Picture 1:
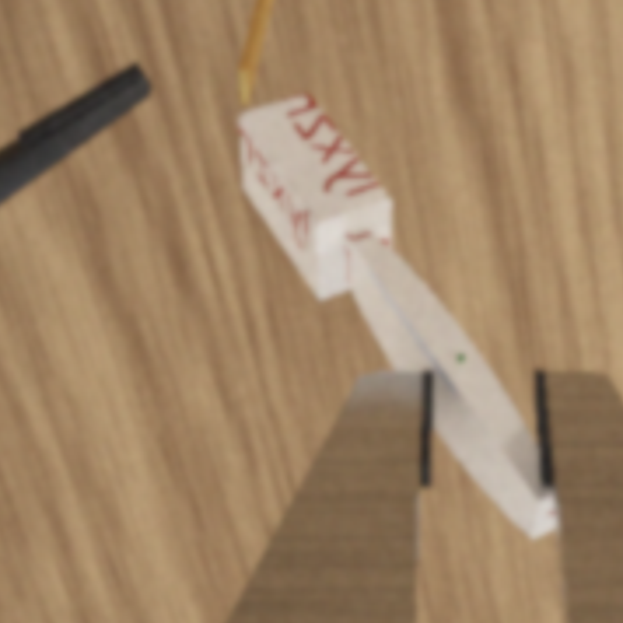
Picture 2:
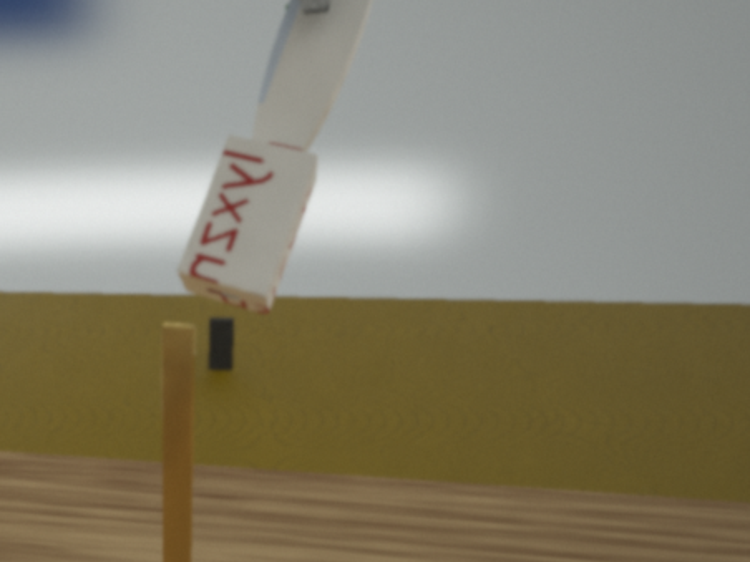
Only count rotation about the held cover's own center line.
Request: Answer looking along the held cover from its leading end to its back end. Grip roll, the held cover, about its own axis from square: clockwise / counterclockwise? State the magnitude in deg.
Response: Counterclockwise, 4 degrees

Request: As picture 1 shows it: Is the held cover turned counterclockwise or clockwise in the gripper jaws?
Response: Clockwise

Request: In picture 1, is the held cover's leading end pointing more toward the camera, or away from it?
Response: Away
